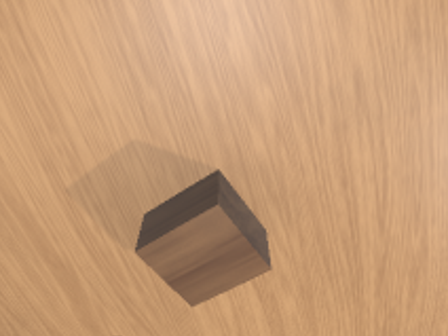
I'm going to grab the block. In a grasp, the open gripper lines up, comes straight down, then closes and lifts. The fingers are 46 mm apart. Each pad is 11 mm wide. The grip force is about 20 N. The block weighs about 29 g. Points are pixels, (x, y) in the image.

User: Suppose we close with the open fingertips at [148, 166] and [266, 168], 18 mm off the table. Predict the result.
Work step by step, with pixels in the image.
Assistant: Way in: clear.
Between the pads: nothing. They close 5 mm to the side of it.
Answer: The fingers miss it, and close on air.
